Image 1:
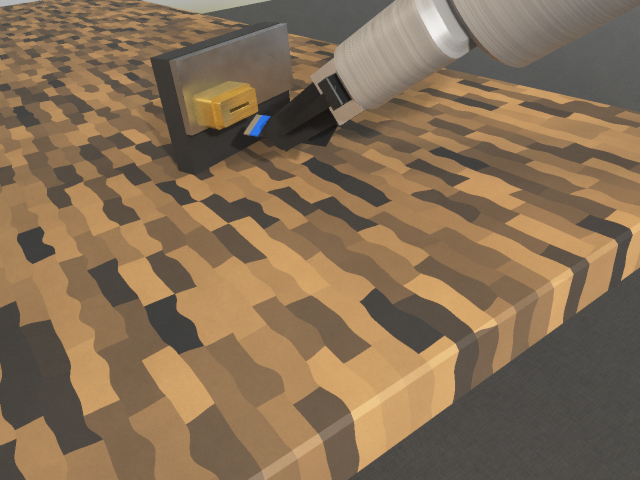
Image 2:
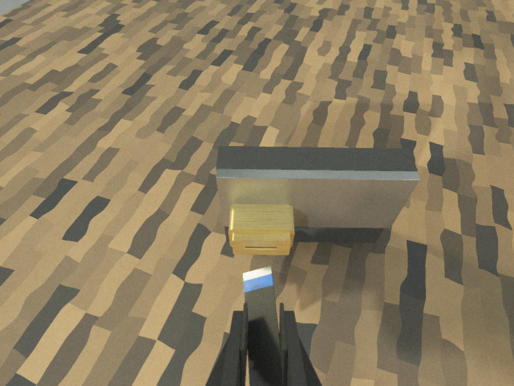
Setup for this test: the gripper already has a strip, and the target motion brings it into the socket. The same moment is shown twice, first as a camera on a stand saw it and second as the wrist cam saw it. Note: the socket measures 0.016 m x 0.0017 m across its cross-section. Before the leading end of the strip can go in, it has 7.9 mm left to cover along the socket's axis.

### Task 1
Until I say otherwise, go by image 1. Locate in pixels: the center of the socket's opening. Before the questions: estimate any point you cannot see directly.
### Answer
[240, 107]
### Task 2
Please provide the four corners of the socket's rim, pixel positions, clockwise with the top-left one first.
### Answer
[230, 110], [249, 101], [249, 104], [230, 113]
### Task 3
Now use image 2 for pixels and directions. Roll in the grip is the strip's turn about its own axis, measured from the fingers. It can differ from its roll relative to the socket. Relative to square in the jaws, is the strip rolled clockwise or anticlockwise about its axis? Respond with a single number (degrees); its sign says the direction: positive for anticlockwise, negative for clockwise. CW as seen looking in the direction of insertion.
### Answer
23
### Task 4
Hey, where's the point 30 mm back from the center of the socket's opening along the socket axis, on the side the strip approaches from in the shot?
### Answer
[261, 308]
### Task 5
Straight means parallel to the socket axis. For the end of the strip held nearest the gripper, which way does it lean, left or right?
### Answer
right
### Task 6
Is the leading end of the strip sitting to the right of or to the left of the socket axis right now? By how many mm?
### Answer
Left, 2.0 mm
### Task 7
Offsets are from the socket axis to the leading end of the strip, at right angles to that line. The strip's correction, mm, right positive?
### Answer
2.0 mm
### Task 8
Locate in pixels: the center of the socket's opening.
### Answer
[261, 248]
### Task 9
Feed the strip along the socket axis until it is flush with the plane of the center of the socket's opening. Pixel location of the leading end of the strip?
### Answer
[257, 255]
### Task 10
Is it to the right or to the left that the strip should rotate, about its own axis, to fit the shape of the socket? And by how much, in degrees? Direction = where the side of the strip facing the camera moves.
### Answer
Right, 24°
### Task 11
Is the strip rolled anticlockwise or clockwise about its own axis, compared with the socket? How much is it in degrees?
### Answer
Anticlockwise, 24°
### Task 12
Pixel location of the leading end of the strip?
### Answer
[257, 270]
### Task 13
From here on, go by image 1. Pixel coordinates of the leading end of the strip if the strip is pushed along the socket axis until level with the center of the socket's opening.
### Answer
[240, 122]
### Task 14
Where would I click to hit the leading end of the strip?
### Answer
[250, 124]
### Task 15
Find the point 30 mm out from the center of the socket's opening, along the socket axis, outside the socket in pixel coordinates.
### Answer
[280, 114]
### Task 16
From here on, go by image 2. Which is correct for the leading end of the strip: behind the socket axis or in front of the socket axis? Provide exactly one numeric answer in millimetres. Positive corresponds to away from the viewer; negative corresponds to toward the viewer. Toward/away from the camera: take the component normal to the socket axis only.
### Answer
8.4
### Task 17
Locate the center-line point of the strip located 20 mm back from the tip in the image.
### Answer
[260, 310]
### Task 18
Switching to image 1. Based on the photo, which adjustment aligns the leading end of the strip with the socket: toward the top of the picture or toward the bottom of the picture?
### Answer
Up
